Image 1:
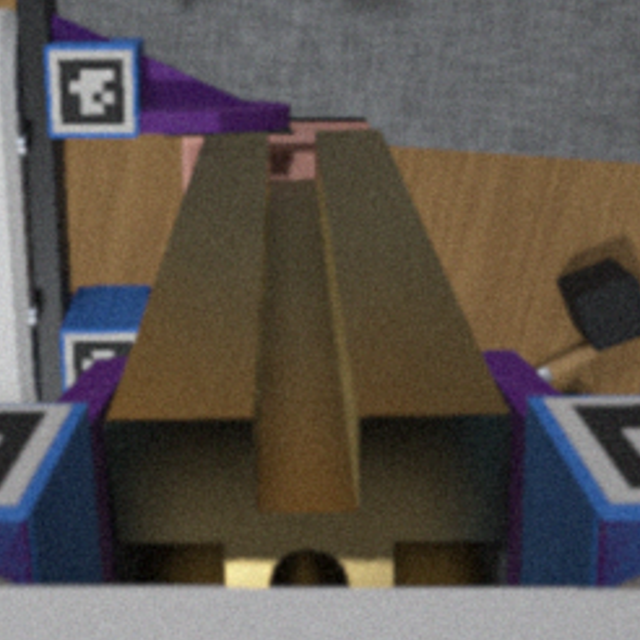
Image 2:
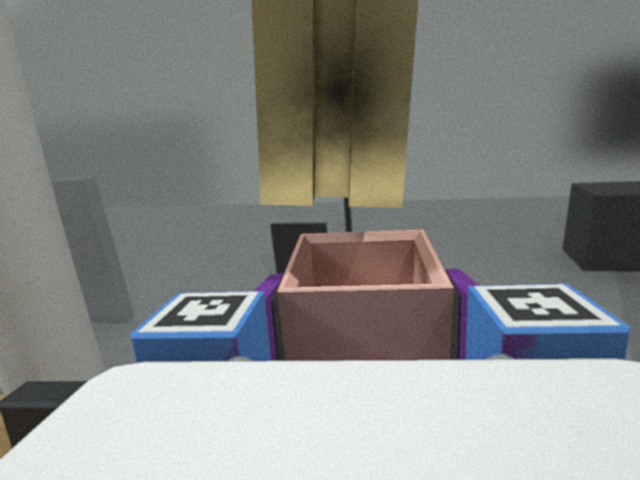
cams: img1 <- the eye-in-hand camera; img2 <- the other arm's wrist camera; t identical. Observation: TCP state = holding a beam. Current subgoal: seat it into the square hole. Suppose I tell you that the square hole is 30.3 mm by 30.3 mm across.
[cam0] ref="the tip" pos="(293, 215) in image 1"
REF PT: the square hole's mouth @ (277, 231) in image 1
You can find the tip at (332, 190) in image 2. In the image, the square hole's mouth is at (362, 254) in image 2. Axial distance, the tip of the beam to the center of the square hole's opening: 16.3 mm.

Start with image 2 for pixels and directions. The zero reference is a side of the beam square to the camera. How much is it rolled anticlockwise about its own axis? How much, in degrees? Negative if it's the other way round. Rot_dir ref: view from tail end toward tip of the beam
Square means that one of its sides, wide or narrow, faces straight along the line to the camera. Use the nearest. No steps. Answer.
-1
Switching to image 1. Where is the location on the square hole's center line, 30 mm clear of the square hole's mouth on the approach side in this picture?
(275, 273)
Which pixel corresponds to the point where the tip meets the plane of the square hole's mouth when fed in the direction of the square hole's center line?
(293, 197)
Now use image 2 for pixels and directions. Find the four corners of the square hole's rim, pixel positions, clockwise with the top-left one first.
(310, 237), (414, 233), (434, 279), (294, 283)
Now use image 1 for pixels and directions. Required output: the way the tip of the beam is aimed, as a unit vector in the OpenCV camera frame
[0.07, -0.34, 0.94]
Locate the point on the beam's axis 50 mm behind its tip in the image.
(298, 328)
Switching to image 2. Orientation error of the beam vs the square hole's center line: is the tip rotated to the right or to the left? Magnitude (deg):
left, 4°
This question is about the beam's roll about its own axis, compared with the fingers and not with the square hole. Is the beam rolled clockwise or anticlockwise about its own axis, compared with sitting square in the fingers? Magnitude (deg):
0°
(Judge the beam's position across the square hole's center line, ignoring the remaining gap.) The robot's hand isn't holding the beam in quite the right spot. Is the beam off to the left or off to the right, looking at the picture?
It's off to the left.
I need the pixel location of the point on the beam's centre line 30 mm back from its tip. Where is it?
(334, 58)
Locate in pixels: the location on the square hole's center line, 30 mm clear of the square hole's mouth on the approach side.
(357, 133)
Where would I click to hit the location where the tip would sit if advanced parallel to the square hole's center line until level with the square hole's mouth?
(336, 251)
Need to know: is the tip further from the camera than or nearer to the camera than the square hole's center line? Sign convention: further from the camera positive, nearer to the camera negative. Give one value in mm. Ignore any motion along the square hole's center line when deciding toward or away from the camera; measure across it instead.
3.3
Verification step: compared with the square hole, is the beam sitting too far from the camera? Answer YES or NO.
YES
